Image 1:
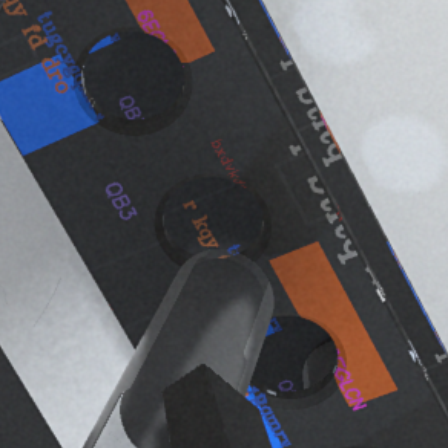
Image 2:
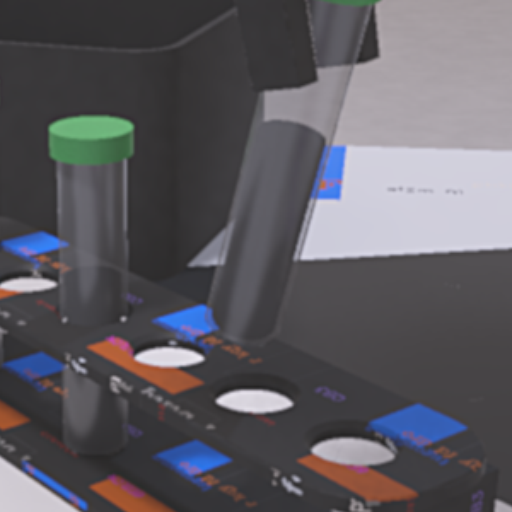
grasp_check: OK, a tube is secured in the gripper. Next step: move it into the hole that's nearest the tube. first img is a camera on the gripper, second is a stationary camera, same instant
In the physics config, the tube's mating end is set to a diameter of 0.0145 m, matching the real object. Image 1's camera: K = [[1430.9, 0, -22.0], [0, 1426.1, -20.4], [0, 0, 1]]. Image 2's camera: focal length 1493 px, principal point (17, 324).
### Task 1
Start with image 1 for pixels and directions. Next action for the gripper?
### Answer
Tilt the tube's tail end 9° to the right and 11° away from the viewer, pivoting on its tip. Shift the tube 1.6 mm to the left and 5.2 mm toward the viewer. Then push it straight in.
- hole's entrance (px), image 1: (212, 225)
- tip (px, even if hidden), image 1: (223, 295)
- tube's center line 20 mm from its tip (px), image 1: (200, 348)
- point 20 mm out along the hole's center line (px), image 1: (212, 295)
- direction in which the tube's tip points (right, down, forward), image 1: [0.31, -0.14, 0.94]
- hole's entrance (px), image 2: (254, 391)
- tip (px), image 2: (240, 327)
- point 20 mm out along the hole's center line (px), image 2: (257, 294)
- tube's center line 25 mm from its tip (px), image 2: (271, 213)
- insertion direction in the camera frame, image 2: [0.03, 0.92, 0.39]
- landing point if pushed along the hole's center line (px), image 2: (239, 381)
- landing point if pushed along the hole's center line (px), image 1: (223, 256)

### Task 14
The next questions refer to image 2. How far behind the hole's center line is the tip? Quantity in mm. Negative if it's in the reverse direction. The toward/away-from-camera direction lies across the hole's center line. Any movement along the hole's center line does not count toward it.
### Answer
4.5

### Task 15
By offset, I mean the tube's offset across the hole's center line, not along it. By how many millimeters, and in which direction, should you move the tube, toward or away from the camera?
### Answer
4.5 mm toward the camera

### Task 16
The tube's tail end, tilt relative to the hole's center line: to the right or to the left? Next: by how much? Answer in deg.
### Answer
11° right

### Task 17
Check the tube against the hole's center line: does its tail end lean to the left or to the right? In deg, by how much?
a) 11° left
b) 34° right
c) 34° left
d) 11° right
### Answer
d
